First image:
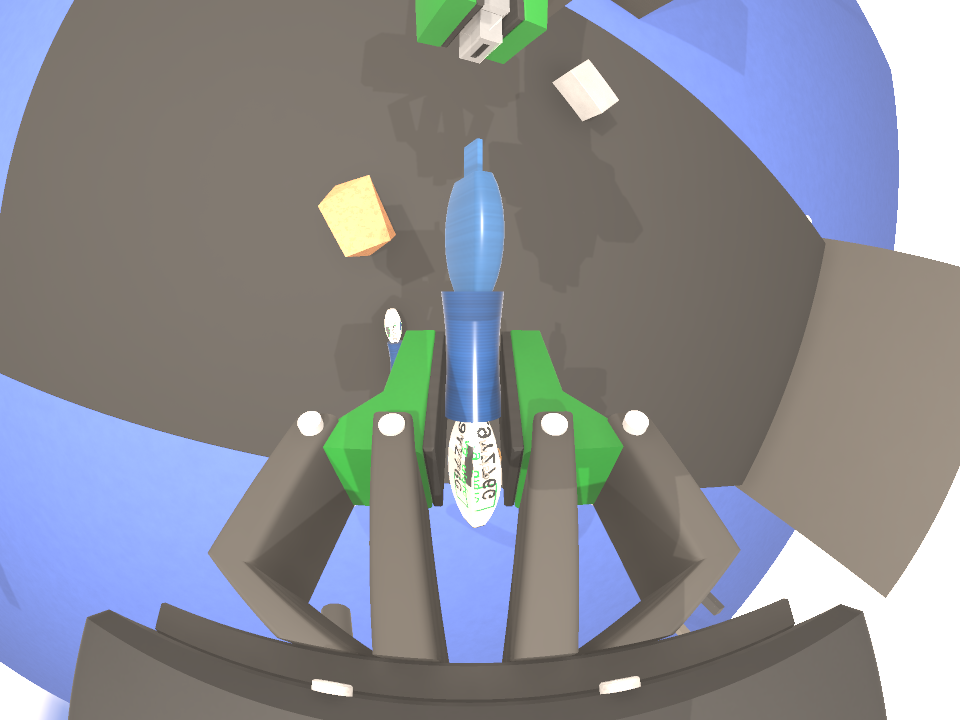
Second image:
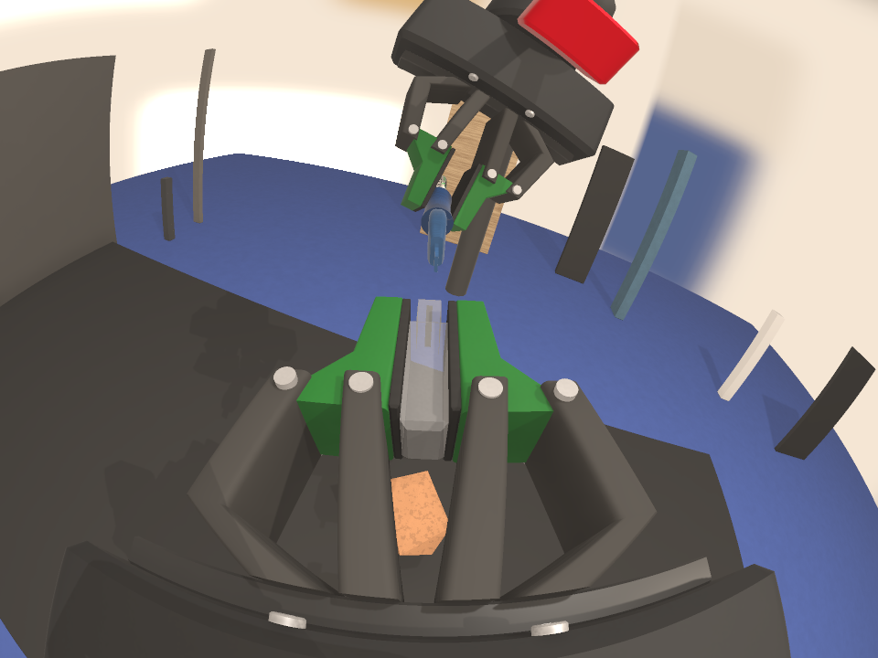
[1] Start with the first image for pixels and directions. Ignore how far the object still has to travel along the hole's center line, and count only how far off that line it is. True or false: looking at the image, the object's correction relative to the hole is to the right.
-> True
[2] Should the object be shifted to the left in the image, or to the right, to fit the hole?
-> It should be shifted to the right.
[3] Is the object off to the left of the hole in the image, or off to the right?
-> It's off to the left.
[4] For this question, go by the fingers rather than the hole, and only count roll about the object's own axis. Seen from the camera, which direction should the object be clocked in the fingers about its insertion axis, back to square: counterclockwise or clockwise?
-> counterclockwise
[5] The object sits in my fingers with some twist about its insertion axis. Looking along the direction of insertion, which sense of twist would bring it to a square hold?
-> Counterclockwise
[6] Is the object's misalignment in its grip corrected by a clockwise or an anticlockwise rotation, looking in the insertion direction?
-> Anticlockwise
